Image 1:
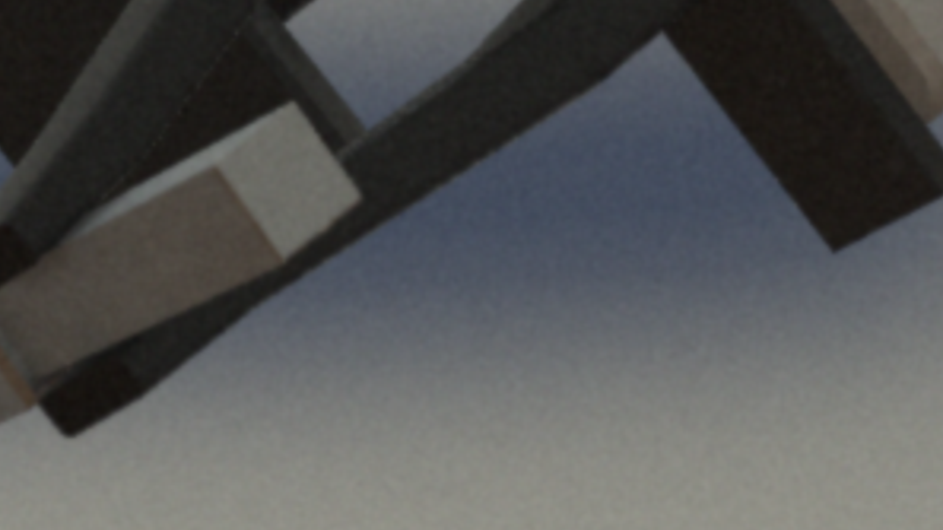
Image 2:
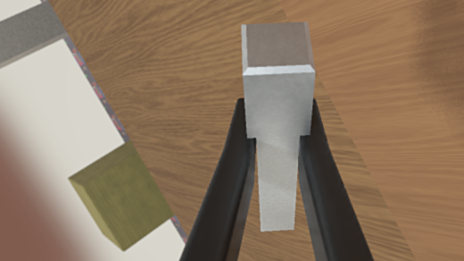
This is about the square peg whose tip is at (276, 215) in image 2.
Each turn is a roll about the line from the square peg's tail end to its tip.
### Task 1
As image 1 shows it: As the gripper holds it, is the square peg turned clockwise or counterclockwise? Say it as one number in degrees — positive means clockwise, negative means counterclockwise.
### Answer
3.6
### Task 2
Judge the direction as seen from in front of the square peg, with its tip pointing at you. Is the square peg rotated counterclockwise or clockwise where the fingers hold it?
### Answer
Clockwise
